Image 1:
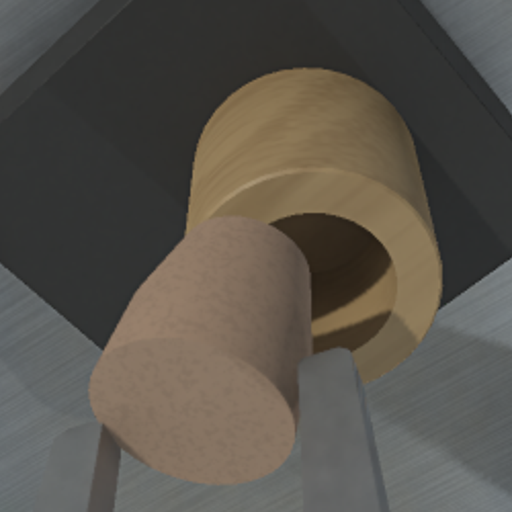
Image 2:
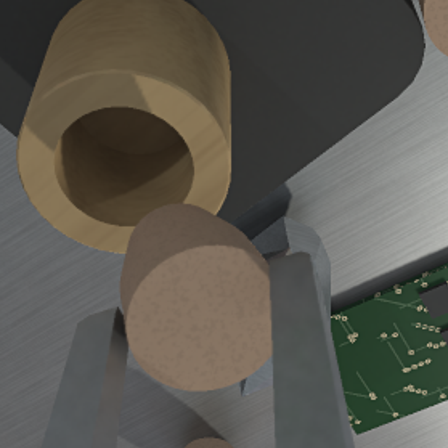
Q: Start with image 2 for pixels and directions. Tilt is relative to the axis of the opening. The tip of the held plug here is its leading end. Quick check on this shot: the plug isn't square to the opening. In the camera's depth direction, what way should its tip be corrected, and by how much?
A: Toward the camera, 13°

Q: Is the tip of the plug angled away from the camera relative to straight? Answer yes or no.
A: yes

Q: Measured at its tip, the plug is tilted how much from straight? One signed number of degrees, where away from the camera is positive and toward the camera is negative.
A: +13°

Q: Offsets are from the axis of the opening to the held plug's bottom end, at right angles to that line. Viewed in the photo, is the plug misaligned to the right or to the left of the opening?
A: Right

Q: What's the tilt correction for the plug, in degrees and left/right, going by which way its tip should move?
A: 11° right

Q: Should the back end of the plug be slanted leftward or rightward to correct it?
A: It should be slanted leftward.

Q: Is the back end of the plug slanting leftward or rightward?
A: It slants rightward.

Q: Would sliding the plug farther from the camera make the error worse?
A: Yes

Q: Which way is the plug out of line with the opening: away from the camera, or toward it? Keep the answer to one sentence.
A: It is out of line away from the camera.

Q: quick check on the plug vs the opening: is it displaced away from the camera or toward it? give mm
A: away from the camera, 7.1 mm
